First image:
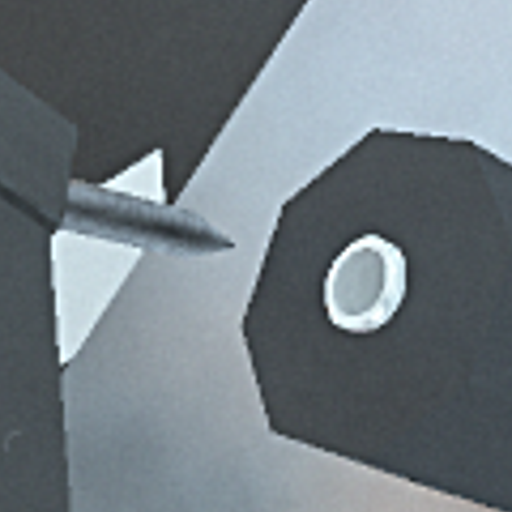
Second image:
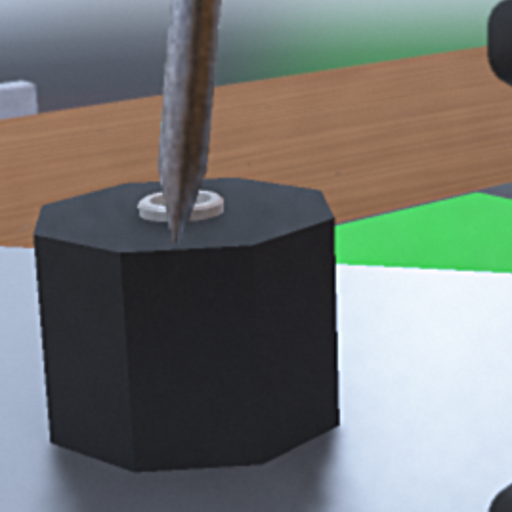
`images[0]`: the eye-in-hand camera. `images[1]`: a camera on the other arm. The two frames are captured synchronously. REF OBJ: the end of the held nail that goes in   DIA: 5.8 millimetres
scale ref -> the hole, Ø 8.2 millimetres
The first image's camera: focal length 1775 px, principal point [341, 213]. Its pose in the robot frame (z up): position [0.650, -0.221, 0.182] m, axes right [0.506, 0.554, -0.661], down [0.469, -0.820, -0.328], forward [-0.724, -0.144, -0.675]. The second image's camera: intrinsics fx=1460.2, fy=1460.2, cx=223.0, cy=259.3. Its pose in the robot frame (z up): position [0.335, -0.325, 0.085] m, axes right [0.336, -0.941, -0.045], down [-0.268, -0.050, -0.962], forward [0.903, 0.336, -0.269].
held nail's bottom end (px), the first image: [231, 245]
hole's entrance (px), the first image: [359, 281]
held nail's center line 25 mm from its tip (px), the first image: [96, 211]
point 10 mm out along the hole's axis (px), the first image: [300, 254]
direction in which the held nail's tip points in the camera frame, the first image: [0.56, 0.17, 0.81]
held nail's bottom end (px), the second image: [176, 243]
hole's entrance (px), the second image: [180, 199]
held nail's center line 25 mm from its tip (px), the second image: [194, 25]
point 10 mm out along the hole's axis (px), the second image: [176, 123]
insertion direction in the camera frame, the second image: [0.04, 0.96, 0.27]
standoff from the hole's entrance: 0 mm
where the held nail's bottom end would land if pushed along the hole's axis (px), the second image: [176, 245]
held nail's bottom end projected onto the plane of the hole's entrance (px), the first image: [233, 246]
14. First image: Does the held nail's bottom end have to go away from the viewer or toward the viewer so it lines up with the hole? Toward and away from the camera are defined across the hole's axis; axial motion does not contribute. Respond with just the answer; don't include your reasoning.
toward
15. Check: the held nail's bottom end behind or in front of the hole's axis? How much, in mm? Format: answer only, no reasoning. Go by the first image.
behind, 23 mm
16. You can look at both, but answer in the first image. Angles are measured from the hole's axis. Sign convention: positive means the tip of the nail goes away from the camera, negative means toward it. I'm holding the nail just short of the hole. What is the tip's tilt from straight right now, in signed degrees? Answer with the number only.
12.0
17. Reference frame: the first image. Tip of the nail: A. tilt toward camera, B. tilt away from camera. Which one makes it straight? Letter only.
A
